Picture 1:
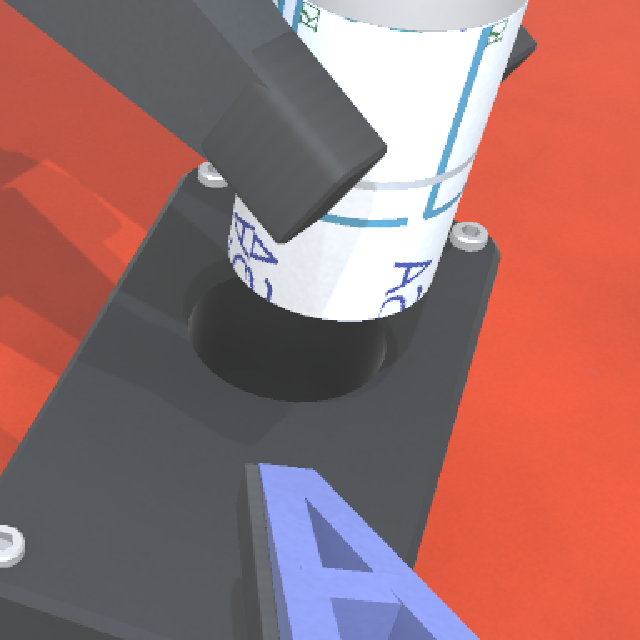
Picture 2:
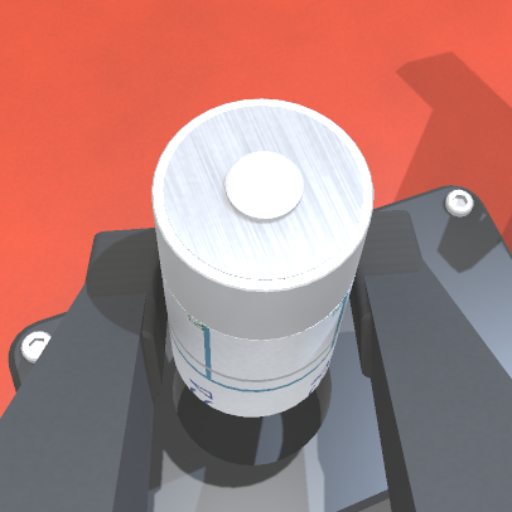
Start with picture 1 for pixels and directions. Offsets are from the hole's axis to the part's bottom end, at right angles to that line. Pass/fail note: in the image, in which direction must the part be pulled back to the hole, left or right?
Left

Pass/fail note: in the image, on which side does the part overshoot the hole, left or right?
Right

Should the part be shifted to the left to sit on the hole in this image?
Yes

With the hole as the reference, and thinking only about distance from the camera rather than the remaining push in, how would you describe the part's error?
Closer to the camera than the target

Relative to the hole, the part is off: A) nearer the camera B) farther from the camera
A
